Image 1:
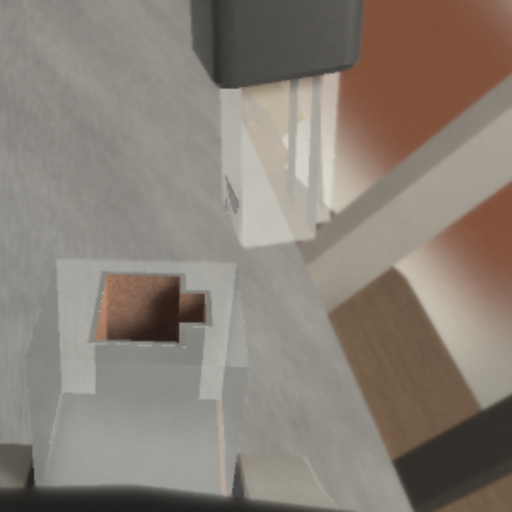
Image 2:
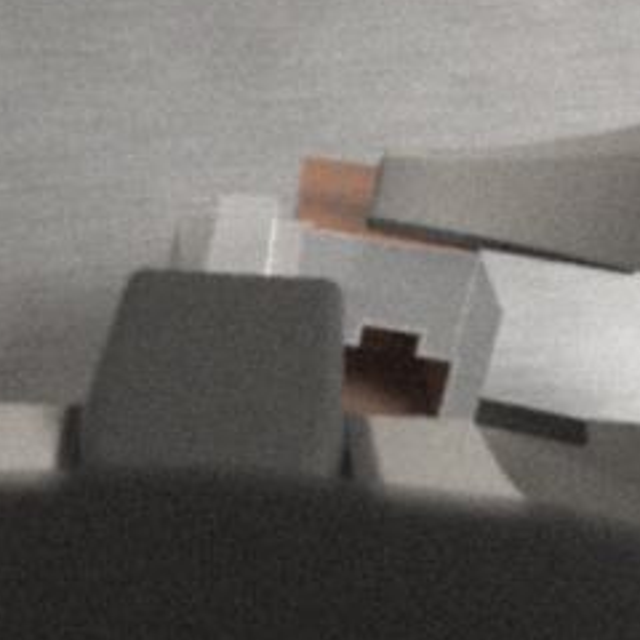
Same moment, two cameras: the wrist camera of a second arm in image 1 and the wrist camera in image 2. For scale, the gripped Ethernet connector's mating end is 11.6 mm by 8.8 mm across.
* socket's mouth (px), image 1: (140, 306)
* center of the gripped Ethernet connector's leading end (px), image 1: (265, 220)
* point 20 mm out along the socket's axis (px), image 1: (147, 63)
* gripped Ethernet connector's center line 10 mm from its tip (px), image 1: (267, 118)
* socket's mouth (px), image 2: (379, 383)
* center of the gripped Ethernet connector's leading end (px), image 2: (245, 251)
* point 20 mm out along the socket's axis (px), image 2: (390, 495)
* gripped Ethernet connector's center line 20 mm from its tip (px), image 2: (225, 367)
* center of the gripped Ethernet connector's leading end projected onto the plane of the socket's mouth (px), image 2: (246, 243)
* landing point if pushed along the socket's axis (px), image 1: (263, 240)

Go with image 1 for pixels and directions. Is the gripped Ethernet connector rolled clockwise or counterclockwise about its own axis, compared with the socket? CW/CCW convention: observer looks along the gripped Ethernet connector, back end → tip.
counterclockwise

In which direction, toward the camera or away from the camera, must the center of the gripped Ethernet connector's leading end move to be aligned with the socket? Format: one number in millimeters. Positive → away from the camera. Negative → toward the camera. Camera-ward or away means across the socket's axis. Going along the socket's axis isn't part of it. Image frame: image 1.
-15

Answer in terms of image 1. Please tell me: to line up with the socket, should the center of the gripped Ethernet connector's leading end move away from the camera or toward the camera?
toward

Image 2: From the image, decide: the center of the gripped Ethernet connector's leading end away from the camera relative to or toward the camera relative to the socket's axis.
toward

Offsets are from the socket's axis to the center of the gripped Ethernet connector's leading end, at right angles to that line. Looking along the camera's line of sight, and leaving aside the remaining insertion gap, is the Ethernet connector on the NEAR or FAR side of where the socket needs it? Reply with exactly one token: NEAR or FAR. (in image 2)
NEAR

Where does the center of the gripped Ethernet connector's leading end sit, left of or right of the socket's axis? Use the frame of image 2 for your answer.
left
